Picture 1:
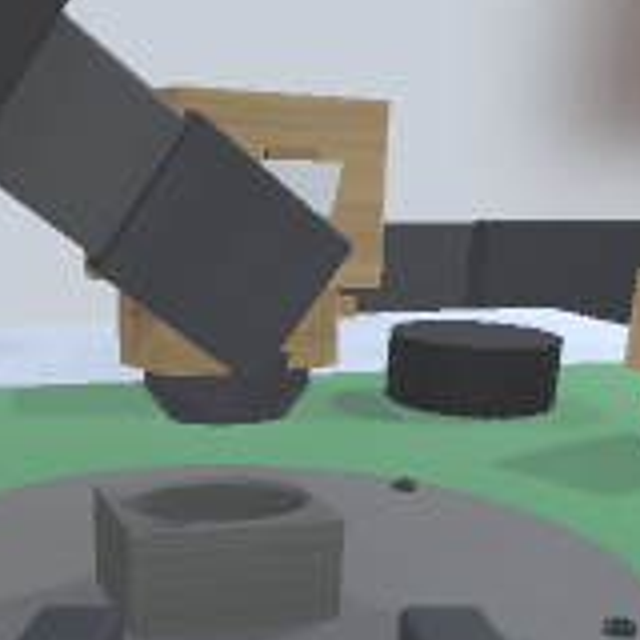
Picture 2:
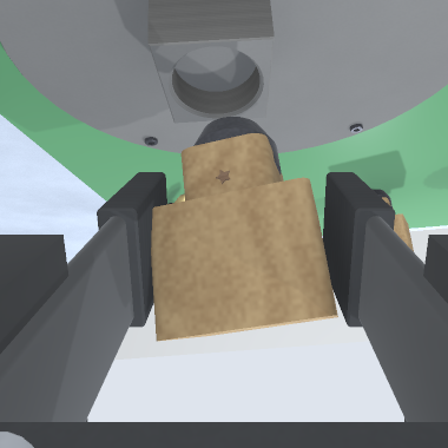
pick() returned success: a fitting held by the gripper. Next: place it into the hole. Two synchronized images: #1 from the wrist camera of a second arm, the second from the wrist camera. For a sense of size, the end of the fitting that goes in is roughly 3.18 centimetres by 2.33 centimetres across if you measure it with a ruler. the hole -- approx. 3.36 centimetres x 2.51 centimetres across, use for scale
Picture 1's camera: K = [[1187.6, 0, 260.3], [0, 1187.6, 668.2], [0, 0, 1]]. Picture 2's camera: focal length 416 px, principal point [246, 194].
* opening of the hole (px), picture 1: [215, 498]
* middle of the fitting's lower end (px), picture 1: [228, 416]
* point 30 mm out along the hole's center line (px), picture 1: [219, 331]
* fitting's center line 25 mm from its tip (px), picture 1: [229, 271]
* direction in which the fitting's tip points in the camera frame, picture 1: [-0.02, 0.93, 0.37]
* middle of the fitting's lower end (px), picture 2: [233, 136]
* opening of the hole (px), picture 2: [216, 87]
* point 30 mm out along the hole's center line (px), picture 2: [222, 185]
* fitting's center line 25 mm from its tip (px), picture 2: [244, 221]
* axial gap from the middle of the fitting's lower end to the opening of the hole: 14.2 mm
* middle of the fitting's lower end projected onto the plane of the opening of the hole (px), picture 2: [230, 92]
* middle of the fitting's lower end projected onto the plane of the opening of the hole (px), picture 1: [226, 492]
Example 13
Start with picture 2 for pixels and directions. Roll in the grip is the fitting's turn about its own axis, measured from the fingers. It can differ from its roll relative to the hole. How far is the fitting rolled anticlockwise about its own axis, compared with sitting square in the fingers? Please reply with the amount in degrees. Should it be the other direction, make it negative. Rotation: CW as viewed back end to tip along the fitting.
13
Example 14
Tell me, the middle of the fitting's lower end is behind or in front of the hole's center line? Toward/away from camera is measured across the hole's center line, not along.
behind
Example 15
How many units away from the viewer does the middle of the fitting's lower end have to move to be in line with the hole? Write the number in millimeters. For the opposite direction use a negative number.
-3.2
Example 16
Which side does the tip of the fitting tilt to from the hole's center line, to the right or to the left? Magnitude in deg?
4° left
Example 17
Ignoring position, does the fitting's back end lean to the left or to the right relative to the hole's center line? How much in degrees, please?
4° right
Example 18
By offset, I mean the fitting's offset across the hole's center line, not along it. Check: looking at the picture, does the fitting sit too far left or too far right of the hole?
Too far right
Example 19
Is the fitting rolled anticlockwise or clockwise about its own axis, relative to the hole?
anticlockwise
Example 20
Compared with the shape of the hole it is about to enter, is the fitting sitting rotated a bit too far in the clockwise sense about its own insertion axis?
No
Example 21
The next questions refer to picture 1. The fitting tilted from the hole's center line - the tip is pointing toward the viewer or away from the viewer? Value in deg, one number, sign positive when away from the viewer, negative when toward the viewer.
-3
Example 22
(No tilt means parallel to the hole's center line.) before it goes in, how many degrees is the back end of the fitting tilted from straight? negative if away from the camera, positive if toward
-3°
